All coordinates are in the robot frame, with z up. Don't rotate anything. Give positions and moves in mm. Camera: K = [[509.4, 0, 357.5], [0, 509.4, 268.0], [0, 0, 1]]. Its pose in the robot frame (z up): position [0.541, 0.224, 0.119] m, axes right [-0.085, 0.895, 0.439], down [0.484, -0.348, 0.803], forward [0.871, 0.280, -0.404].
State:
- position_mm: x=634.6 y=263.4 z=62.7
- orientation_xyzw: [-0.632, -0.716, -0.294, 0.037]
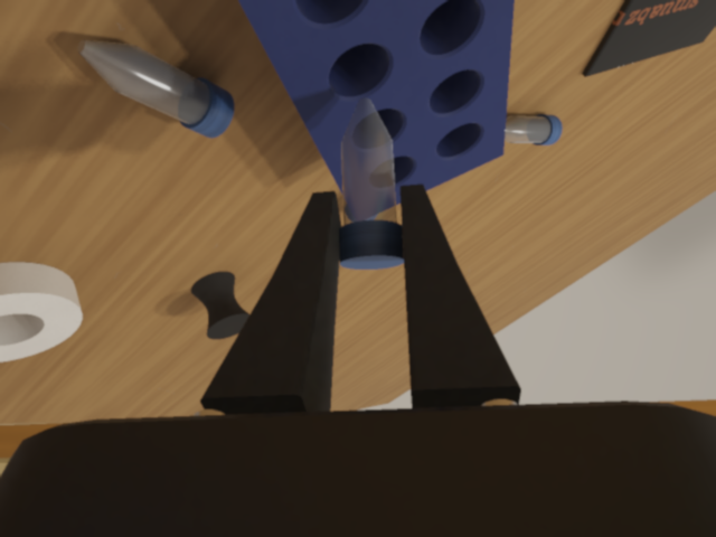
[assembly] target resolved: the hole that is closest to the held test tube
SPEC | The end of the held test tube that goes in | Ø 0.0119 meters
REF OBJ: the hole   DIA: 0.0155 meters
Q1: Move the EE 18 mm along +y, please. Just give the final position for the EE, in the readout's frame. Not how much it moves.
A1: x=634.6 y=281.4 z=62.7
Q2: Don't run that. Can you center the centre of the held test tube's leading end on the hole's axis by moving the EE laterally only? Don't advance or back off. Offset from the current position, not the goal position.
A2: x=-2.6 y=1.1 z=0.2
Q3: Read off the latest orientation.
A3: [-0.632, -0.716, -0.294, 0.037]
